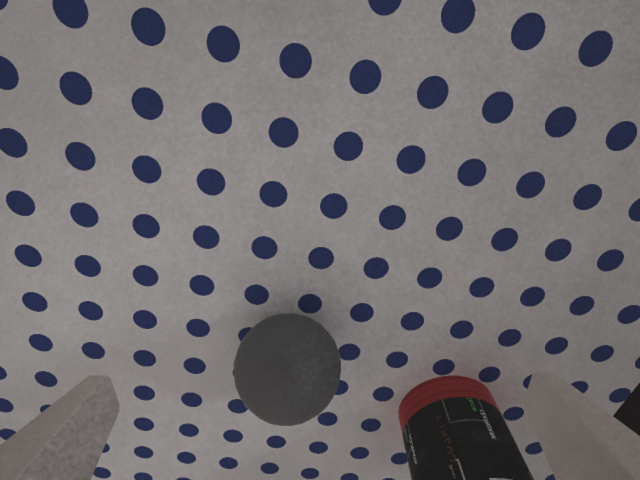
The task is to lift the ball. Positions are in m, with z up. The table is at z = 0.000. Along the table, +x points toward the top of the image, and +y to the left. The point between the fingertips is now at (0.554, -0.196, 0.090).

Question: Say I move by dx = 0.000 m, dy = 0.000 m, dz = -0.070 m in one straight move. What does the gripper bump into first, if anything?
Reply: Nothing

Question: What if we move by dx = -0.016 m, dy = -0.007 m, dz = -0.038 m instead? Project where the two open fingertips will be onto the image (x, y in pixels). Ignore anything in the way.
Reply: (192, 339) and (487, 337)

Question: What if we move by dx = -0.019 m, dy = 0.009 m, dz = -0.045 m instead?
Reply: (158, 332) and (438, 330)

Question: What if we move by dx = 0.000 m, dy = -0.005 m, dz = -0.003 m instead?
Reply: (137, 382) and (540, 378)

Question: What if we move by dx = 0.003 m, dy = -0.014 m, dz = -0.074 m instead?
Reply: (227, 247) and (479, 244)

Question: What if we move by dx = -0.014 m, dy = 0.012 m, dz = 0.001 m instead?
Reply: (80, 432) and (473, 428)

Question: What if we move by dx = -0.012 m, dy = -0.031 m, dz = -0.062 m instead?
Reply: (265, 292) and (523, 290)

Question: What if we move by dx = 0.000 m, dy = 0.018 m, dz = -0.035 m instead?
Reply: (109, 309) and (424, 306)
